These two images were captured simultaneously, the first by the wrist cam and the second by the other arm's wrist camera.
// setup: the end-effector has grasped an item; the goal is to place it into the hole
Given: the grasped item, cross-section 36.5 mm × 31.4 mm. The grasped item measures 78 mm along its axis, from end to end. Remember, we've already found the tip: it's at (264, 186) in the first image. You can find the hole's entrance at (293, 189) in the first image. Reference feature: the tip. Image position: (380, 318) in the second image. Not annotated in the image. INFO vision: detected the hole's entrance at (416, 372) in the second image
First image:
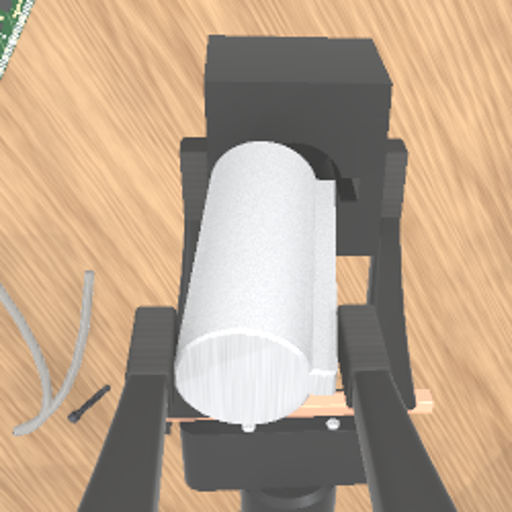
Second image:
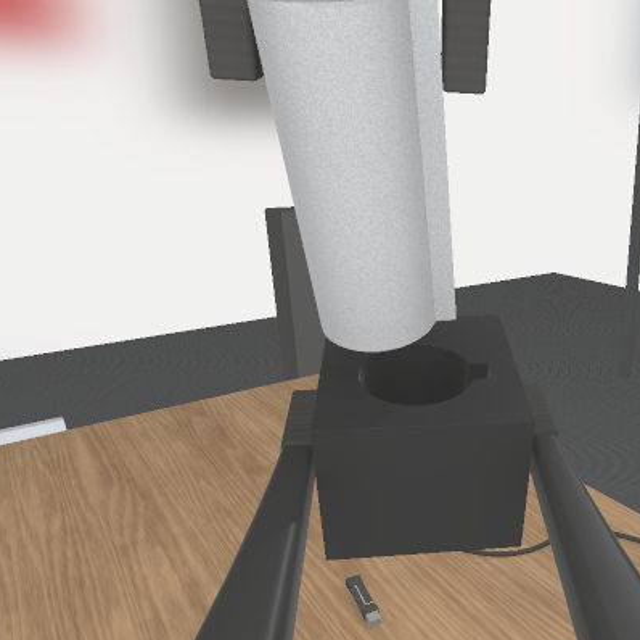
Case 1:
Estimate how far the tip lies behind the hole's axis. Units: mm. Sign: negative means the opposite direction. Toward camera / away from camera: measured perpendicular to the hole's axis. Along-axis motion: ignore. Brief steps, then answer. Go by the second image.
The second image: tip at (380, 318), hole at (416, 372)
The first image: tip at (264, 186), hole at (293, 189)
Let g be the gap along the axis, d the offset away from the second image's camera, and s the offset to the right in the second image
s ≈ -9.5 mm
In the second image it looks 15.0 mm out along the axis: 0.85 g + 0.53 d + 0.02 s = 15.0
In the first image it looks -1.9 mm out along the axis: 0.45 g - 0.89 d + 0.11 s = -1.9
Solving: g = 13.1 mm, d = 7.6 mm
So: +7.6

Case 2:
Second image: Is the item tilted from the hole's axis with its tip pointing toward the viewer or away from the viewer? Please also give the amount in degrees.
7° away

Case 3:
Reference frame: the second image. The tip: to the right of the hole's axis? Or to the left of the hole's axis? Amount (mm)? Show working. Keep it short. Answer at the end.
Tip at (380, 318), hole at (416, 372)
Gap along the axis ≈ 13.1 mm
Pushed straight in, it lands at (382, 359)
Its miss has a component of 33.9 px to the left
Scale that way ≈ 3.58 px/mm
Offset = 33.9 / 3.58 = 9.5 mm
So: 9.5 mm left

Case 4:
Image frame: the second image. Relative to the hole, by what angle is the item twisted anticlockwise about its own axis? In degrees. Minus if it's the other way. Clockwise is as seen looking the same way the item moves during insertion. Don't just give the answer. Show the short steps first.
Across its tip, its midline runs from (315, 323) to (443, 314)
Matched to the hole, that would run from (315, 324) to (443, 313)
So it's rolled about 1° clockwise
So: -1

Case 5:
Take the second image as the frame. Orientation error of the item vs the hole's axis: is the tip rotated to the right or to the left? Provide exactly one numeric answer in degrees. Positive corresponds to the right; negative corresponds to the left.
+5
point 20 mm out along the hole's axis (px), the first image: (296, 220)
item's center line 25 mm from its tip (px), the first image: (258, 238)
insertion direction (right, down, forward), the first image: [-0.10, -0.58, 0.81]
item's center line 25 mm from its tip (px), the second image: (367, 236)
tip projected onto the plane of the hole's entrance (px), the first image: (262, 167)

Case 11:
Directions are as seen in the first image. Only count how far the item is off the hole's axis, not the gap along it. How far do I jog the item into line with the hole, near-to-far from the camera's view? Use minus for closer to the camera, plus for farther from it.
+8.4 mm

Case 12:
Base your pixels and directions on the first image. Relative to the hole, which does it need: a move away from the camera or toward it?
away
